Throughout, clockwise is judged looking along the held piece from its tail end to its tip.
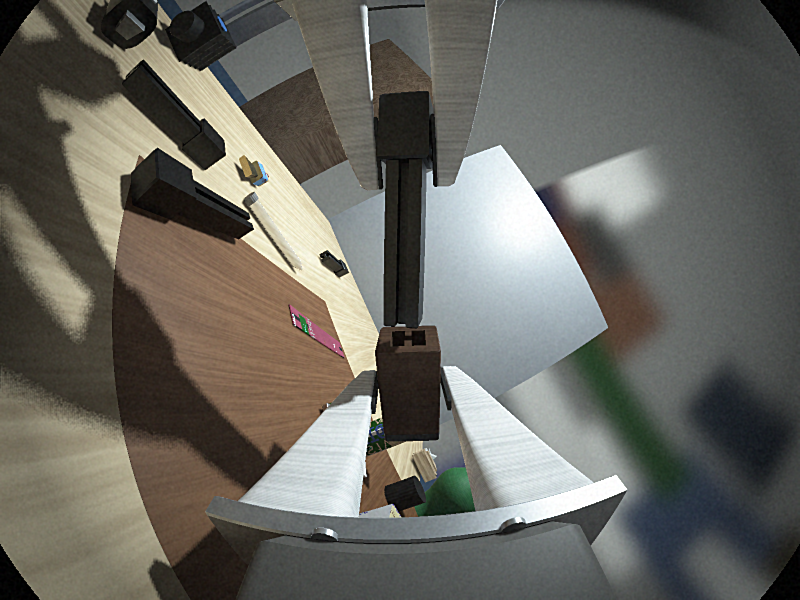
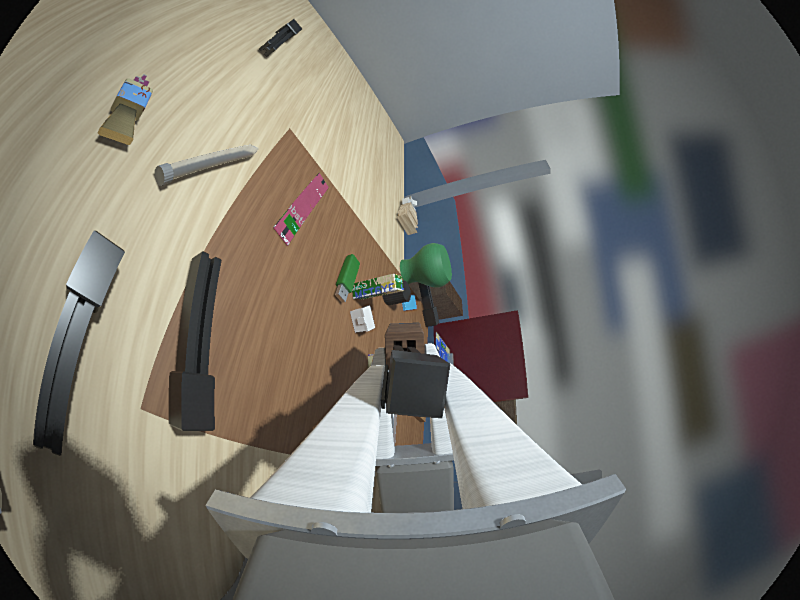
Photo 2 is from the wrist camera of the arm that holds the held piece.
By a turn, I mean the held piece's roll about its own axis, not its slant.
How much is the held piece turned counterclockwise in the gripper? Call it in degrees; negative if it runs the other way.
-9

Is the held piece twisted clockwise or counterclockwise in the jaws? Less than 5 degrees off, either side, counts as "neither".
Clockwise
